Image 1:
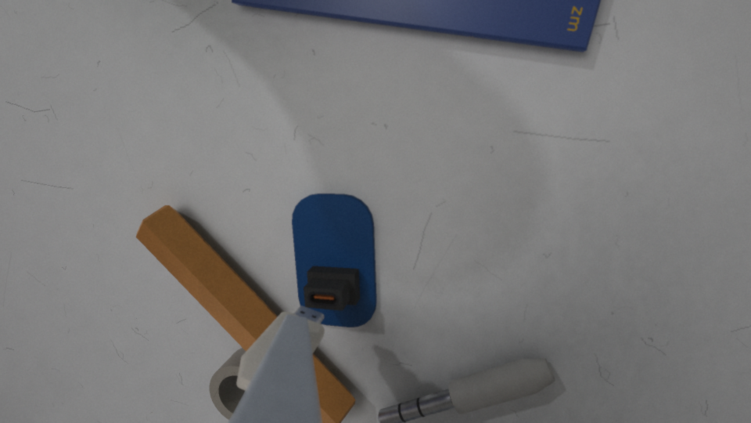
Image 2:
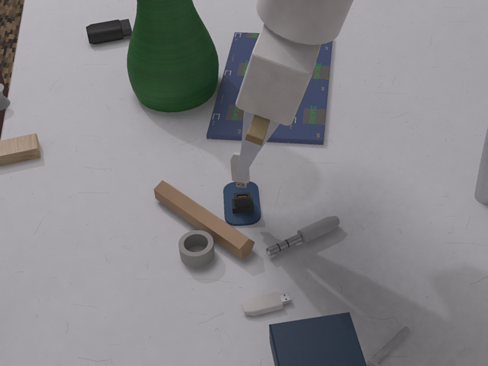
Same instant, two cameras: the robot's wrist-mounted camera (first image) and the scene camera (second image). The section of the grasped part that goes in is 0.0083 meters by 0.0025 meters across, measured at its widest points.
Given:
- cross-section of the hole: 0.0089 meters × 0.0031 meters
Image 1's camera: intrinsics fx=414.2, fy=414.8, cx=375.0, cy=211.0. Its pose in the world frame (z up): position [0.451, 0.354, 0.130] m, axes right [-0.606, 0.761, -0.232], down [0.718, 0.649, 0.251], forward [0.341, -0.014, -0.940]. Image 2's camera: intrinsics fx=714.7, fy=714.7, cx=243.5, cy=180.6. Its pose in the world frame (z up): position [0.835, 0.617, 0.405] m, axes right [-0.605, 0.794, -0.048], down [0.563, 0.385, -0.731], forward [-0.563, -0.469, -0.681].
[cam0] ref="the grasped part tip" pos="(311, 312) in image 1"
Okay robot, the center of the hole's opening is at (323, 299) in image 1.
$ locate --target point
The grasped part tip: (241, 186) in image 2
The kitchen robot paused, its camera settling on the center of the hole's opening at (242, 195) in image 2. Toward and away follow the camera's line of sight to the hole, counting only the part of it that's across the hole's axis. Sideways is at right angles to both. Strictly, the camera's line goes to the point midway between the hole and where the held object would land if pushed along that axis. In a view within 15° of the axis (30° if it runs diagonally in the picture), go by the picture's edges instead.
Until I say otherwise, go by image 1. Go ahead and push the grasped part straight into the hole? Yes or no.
No. Turn the grasped part 17 degrees counterclockwise, as seen from its back end. Then slide it straight in.
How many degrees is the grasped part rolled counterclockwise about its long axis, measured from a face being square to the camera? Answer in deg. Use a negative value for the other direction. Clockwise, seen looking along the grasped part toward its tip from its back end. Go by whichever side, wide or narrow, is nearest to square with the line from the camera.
21
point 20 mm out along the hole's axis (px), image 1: (297, 331)
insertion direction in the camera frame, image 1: [0.23, -0.25, 0.94]
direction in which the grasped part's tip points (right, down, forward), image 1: [0.24, -0.26, 0.94]
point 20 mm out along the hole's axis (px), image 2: (240, 176)
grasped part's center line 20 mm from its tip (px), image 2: (240, 167)
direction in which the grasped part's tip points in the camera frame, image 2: [0.05, 0.72, 0.69]
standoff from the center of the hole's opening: 9.5 mm
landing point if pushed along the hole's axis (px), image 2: (242, 195)
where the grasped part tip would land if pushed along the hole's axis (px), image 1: (322, 298)
